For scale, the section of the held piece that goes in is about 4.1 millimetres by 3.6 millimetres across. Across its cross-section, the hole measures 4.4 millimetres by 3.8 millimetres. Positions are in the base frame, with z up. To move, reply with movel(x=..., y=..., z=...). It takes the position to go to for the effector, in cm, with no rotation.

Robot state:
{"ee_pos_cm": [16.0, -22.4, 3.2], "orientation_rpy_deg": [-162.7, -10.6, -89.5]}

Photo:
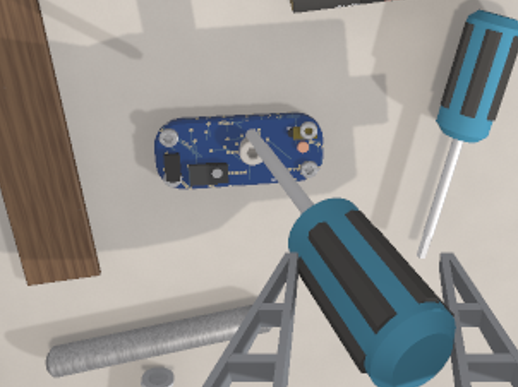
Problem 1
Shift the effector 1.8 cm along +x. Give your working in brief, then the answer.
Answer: Now at [16.0, -22.4, 3.2]
Move by [1.8, 0.0, 0.0]
x: 16.0 + 1.8 = 17.8
y: -22.4 + 0.0 = -22.4
z: 3.2 + 0.0 = 3.2
Final answer: movel(x=17.8, y=-22.4, z=3.2)

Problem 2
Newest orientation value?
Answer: [-162.7, -10.6, -89.5]
